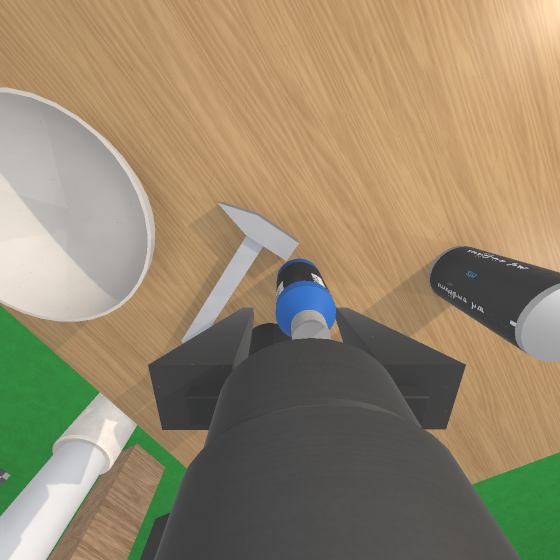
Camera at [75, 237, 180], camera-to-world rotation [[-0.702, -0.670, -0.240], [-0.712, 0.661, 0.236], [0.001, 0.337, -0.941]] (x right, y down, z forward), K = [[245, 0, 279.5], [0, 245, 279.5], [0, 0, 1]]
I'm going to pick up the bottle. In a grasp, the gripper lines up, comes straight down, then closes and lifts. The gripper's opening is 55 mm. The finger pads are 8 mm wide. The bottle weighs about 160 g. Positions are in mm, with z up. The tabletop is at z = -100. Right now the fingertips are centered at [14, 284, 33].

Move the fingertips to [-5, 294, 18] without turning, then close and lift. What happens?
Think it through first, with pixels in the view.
Open fingertips: [264, 327] and [337, 327]
Their height above the table: 118 mm
Way in: clear.
The fingers overlap it by 9 mm from their tips.
Width at the pads: 27 mm
Once gripped, the pads press on it head-on.
Weight: about 160 g
Center of mass: [302, 297], 4 mm horizontally from the middle of where it's gripped
The pads can hold that.
Answer: It's held firmly, and lifts cleanly.
